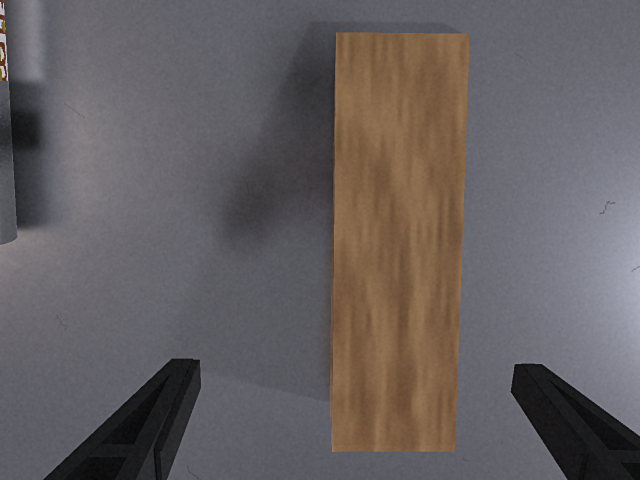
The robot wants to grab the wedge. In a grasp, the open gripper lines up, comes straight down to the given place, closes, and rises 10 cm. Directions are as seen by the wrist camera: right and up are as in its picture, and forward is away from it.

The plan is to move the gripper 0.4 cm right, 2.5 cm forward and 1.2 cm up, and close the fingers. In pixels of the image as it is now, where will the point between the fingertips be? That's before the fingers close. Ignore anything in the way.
(365, 298)

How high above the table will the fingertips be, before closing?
1.9 cm

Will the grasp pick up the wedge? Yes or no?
No

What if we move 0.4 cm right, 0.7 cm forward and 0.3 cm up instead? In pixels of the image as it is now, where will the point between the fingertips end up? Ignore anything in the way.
(374, 351)

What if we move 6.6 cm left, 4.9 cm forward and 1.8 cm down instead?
(120, 391)

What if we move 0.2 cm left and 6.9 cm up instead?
(345, 28)
